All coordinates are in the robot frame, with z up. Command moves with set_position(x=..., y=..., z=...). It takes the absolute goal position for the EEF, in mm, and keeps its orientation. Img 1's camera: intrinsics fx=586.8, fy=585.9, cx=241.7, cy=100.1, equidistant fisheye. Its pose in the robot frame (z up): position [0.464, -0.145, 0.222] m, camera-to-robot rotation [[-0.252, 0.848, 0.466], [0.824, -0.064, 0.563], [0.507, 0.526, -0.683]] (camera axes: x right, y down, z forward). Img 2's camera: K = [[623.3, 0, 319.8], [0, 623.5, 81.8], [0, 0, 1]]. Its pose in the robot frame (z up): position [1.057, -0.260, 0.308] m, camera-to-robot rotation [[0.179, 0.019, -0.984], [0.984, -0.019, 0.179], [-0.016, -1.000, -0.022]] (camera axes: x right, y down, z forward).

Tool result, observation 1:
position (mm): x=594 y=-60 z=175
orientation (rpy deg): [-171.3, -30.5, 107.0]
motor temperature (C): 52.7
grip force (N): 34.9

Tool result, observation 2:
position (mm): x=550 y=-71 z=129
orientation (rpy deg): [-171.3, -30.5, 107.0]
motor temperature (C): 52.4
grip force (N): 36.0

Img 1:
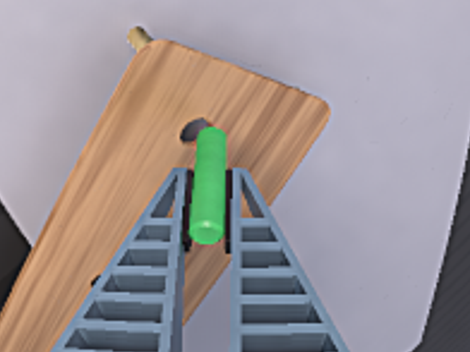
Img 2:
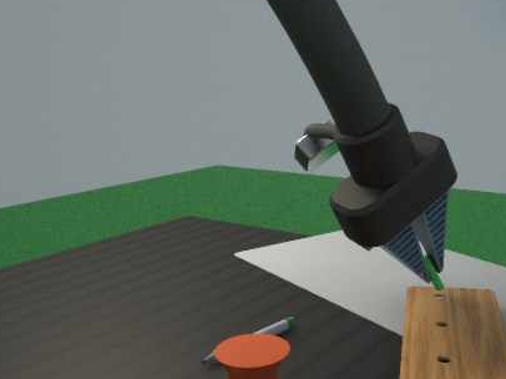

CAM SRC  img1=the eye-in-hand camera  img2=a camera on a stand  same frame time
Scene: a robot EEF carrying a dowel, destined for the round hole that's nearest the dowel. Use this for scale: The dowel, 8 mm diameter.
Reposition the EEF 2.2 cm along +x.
set_position(x=572, y=-71, z=129)
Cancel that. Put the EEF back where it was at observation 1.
set_position(x=594, y=-60, z=175)
